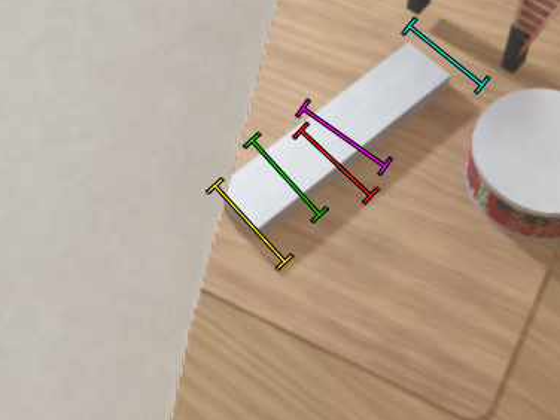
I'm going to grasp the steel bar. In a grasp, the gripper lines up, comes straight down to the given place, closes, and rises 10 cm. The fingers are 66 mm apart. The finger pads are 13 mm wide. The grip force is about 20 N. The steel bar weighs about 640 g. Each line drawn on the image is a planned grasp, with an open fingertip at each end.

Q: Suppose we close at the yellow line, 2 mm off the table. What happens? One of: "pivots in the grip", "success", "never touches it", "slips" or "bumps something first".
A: pivots in the grip
